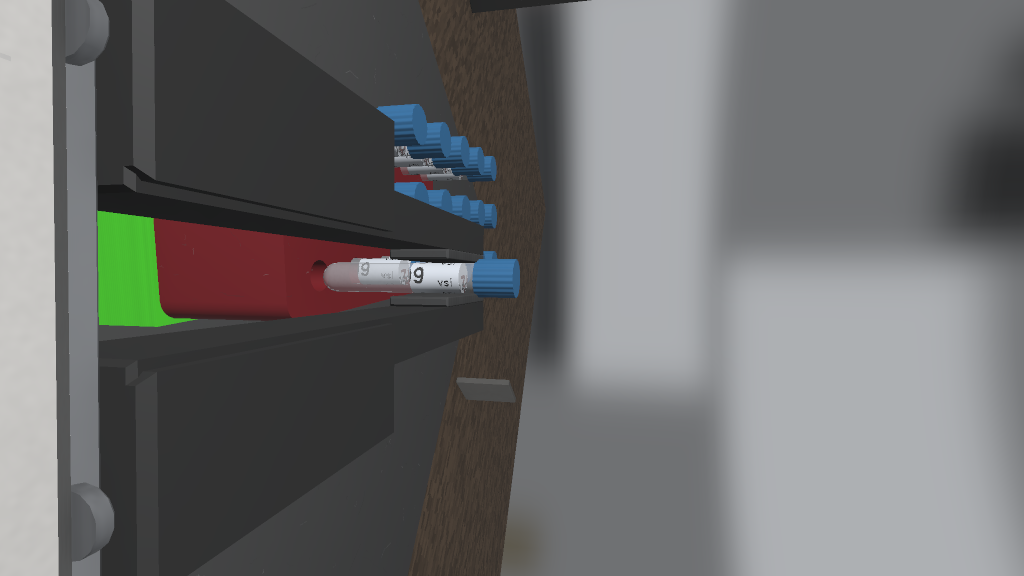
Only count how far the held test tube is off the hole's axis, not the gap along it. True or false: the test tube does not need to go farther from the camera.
True
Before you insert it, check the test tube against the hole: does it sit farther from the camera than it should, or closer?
Farther
